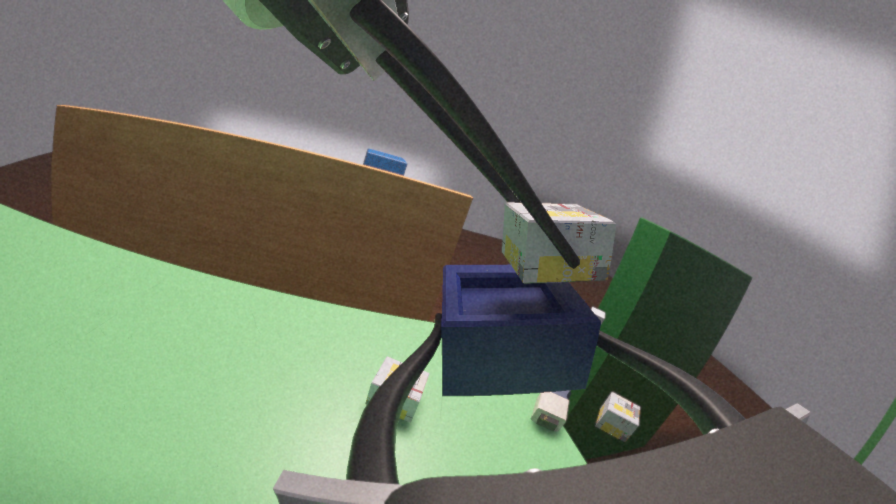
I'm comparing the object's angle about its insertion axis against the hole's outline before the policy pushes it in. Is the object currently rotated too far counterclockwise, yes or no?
Yes.
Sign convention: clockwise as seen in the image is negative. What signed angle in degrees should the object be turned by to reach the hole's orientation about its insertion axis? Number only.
-4
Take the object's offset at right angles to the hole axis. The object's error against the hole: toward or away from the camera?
Away
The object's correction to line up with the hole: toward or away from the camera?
Toward
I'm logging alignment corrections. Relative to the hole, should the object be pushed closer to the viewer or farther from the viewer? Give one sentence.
It should be pushed closer to the viewer.
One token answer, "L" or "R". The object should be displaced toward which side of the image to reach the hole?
L
